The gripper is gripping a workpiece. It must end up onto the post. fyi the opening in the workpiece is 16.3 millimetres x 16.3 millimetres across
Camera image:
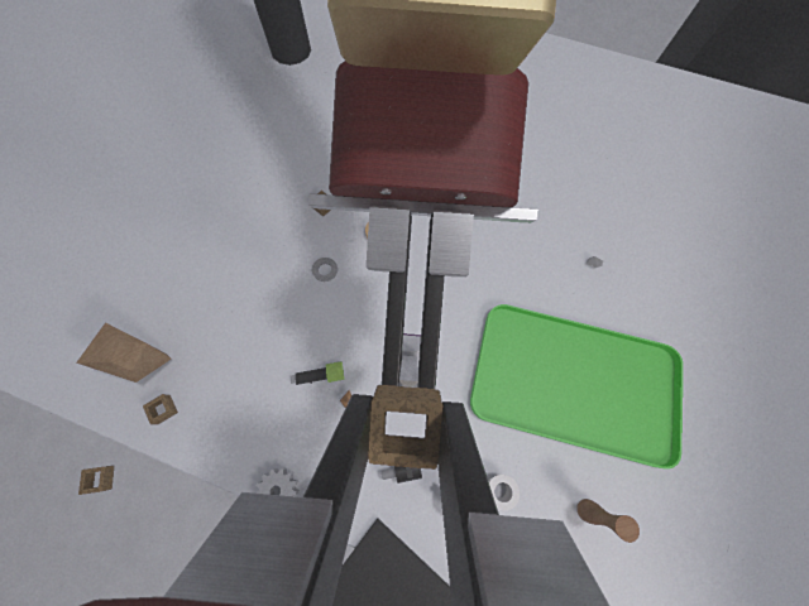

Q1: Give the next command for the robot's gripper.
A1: It's lined up and straight, so guide it straight on.
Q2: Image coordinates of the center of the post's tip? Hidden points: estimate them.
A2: [407, 391]
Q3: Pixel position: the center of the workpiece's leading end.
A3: [406, 417]
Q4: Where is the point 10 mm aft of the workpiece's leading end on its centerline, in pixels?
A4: [405, 428]
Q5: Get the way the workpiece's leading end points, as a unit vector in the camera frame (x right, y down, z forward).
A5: [0.03, -0.12, 0.99]
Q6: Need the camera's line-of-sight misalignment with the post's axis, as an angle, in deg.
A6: 21 degrees
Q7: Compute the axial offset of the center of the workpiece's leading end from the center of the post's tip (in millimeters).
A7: 29.8 mm
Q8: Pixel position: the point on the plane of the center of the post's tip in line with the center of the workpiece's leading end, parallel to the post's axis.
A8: [407, 391]
